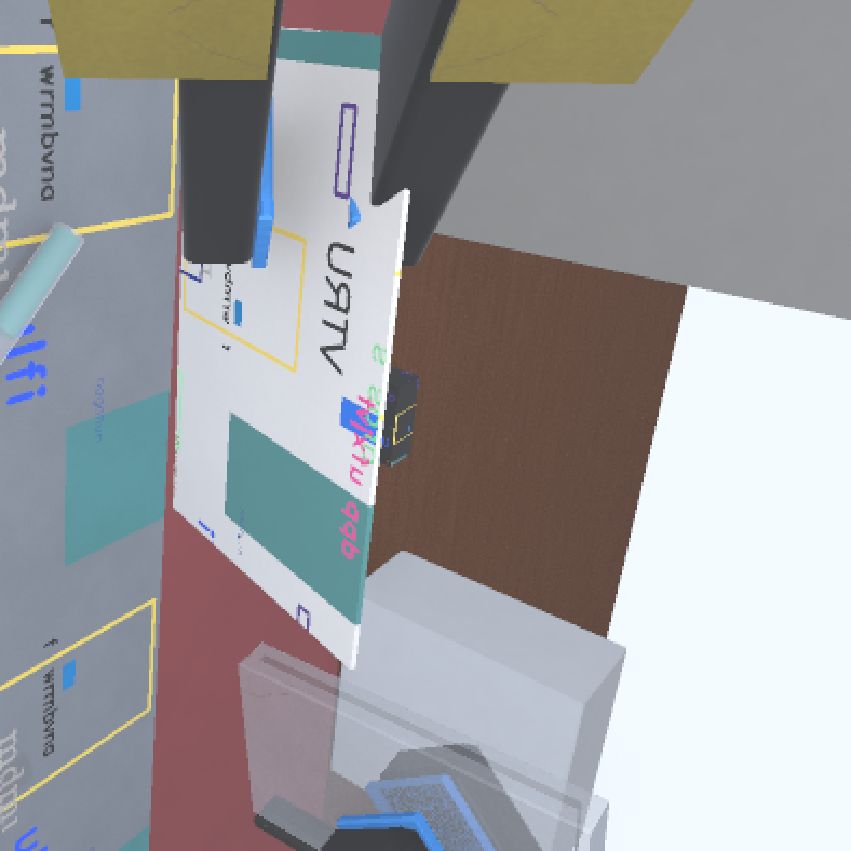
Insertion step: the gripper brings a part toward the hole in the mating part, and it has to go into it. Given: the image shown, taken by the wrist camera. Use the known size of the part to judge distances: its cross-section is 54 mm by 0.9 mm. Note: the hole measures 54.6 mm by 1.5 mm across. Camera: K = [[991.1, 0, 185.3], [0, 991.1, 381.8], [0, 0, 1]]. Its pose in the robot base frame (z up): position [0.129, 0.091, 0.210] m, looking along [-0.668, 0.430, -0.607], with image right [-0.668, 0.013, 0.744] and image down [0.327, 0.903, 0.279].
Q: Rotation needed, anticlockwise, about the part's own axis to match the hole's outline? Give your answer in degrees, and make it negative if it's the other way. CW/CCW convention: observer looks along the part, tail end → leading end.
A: 21
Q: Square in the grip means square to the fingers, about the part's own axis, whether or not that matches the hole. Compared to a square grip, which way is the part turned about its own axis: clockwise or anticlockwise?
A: anticlockwise
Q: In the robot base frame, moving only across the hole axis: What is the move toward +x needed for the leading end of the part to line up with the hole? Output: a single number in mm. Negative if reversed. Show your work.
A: Move to the right ≈ 22.9 mm, along [-0.60, -0.09, 0.80]
Move away from the viewer ≈ -16.0 mm, along [-0.80, 0.00, -0.60]
x: 22.9 × -0.6 + -16.0 × -0.8 = -0.9 mm
So: -0.9
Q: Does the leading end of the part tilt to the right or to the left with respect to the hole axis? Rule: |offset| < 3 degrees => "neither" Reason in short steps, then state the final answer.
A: Leading end at (252, 578)
50 mm back along its center line: (271, 286)
If it were straight, that would be at (226, 294)
The difference has a component of 44.3 px to the right
At about 6.84 px/mm, that's 44.3 / 6.84 = 6.5 mm
Its tail end leans asin(6.5 / 50) = 7° that way, so its leading end points to the left
So: left
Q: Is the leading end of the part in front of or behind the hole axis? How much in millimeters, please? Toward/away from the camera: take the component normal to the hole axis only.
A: behind, 16.0 mm
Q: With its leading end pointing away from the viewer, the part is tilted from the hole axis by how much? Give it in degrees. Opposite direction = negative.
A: -4
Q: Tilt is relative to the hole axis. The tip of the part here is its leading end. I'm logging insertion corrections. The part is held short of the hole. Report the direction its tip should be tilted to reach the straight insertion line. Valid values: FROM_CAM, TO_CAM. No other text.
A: FROM_CAM
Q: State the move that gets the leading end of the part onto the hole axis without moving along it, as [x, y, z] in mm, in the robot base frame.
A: [-0.9, -2.1, 27.8]
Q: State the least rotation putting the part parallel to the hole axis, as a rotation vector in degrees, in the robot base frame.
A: [3, 0, 8]
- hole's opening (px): (404, 723)
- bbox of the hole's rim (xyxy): [264, 657, 576, 806]
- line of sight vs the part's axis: 58 degrees
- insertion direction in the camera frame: [0.10, 0.90, 0.42]
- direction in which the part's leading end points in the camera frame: [-0.03, 0.93, 0.36]
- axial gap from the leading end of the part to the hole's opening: 16.7 mm
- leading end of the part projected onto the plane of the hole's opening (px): (259, 657)
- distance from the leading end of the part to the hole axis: 27.9 mm
